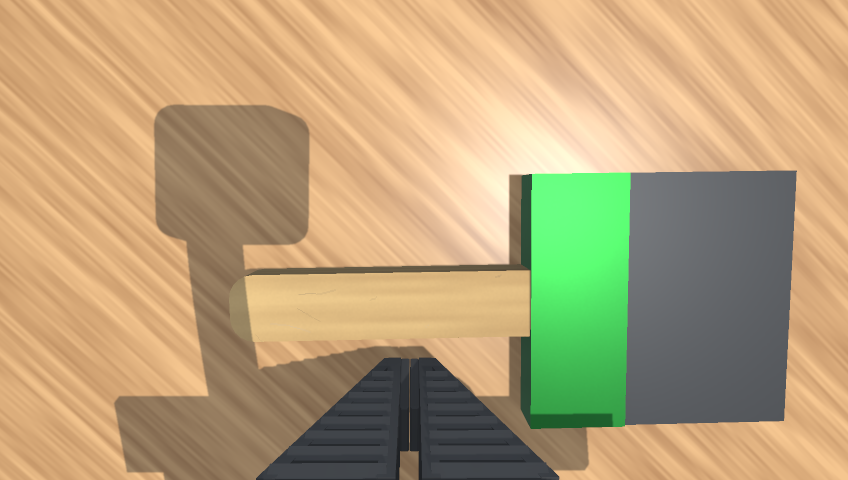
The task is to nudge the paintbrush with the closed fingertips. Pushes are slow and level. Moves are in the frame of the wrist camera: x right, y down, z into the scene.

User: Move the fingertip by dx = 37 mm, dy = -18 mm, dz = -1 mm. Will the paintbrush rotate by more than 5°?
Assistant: No
